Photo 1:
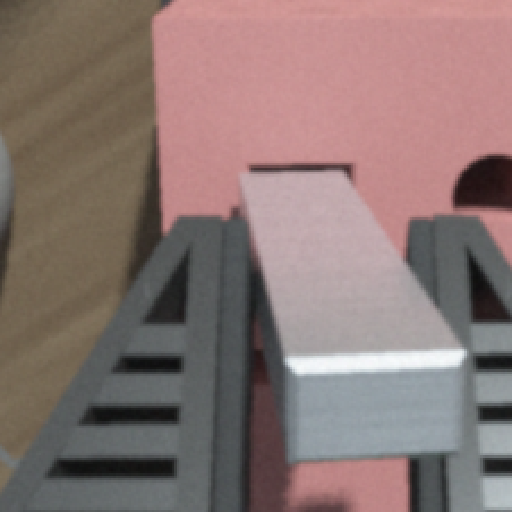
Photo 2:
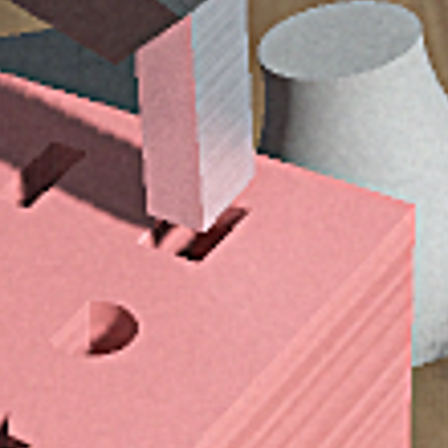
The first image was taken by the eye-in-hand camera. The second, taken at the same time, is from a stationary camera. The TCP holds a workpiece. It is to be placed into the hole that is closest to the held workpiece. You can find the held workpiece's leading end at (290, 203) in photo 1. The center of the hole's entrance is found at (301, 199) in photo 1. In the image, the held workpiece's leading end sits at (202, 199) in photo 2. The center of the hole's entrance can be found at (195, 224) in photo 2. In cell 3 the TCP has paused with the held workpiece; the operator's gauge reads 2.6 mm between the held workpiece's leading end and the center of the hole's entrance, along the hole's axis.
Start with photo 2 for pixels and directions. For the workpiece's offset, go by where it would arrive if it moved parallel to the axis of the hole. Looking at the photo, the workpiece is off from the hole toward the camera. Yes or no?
No
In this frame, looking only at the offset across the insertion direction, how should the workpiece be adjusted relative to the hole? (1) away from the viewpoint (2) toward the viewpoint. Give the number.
2
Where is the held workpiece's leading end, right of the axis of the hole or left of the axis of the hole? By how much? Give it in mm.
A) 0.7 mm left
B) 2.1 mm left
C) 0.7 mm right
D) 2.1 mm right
C
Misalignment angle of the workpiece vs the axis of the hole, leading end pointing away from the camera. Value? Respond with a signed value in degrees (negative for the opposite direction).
+3
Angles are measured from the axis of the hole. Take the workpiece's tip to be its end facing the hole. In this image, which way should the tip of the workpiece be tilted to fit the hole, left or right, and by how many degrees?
Left, 2 degrees
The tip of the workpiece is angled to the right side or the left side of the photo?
It is angled to the right side.
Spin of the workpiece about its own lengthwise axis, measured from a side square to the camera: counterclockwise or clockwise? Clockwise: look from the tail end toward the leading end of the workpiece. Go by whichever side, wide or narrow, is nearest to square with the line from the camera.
clockwise
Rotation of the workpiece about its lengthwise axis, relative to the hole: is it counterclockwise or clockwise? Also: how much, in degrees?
0°
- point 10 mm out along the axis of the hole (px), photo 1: (304, 222)
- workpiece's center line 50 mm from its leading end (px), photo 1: (363, 379)
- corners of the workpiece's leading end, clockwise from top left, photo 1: (244, 178), (336, 175), (336, 228), (245, 231)
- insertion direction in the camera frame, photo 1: [-0.06, -0.34, 0.94]
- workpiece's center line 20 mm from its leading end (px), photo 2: (192, 46)
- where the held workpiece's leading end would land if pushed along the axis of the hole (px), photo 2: (202, 219)
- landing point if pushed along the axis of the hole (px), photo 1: (290, 198)
